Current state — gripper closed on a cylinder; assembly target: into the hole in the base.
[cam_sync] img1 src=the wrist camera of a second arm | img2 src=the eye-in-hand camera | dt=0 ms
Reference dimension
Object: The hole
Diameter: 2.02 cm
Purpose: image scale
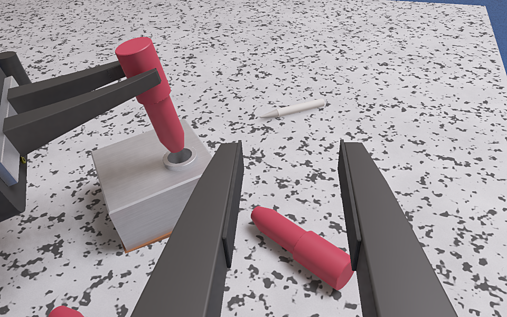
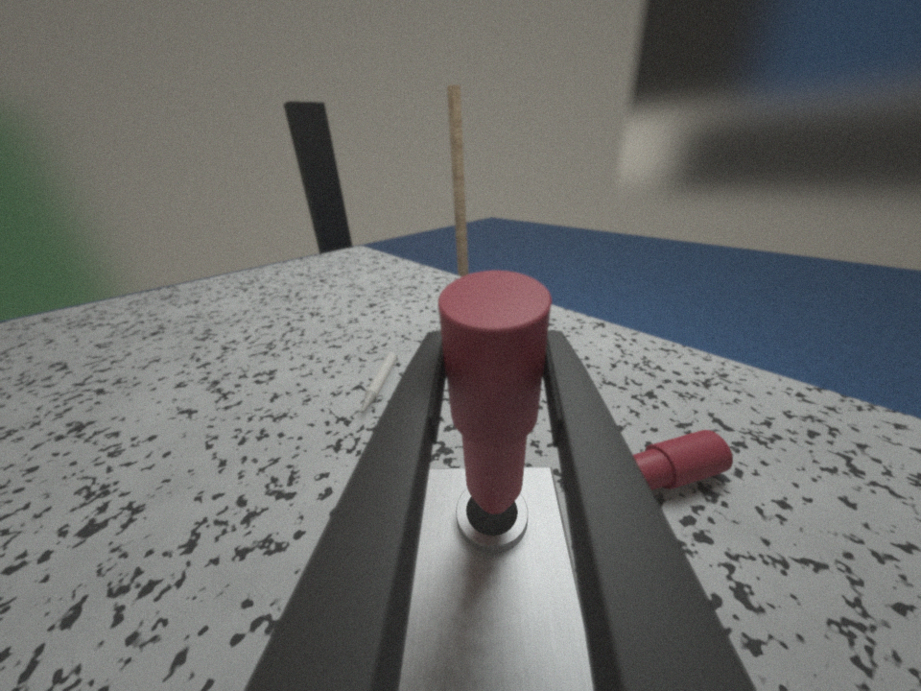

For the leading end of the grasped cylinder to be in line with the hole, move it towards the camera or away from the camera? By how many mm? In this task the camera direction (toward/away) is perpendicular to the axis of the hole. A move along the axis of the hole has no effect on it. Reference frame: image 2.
away, 1 mm

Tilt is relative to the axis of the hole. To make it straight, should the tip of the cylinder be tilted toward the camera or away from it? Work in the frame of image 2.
The tip should be tilted 5.2° toward the camera.

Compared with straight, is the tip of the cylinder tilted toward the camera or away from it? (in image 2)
The tip is tilted 5.2° away from the camera.

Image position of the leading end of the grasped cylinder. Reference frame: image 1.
(176, 147)

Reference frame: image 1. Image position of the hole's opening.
(179, 155)

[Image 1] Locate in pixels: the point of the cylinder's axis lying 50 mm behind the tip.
(154, 94)

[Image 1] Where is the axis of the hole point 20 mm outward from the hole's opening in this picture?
(173, 135)

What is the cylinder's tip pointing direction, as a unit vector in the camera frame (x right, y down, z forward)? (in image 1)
[0.20, 0.74, 0.64]

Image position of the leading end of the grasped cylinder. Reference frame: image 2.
(494, 497)

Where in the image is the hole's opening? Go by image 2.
(491, 510)

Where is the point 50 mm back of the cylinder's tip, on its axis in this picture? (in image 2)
(494, 409)

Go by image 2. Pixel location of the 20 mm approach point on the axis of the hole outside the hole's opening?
(491, 478)

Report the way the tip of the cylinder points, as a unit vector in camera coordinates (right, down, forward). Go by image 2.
[0.06, 0.77, 0.63]

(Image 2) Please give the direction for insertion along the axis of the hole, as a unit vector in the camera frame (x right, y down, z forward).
[0.06, 0.83, 0.56]

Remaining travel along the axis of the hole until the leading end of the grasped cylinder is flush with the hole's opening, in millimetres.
9 mm

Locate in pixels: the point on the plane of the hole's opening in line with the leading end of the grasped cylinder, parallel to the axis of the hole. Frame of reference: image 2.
(494, 511)

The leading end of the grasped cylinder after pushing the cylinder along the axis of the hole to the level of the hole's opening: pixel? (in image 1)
(179, 156)
